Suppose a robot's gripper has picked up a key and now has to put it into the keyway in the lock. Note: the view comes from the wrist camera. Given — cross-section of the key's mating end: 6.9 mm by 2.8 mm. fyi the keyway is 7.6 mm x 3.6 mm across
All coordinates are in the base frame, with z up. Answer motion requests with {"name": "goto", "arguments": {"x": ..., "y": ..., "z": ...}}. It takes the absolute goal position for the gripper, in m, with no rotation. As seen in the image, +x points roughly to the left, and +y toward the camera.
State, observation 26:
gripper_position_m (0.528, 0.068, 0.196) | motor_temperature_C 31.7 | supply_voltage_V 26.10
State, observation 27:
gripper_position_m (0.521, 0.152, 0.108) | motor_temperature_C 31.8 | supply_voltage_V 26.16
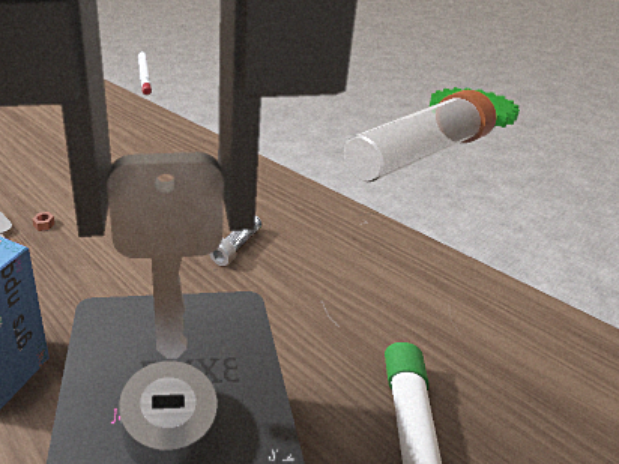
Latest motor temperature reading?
31.8 C

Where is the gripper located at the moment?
(0.521, 0.152, 0.108)
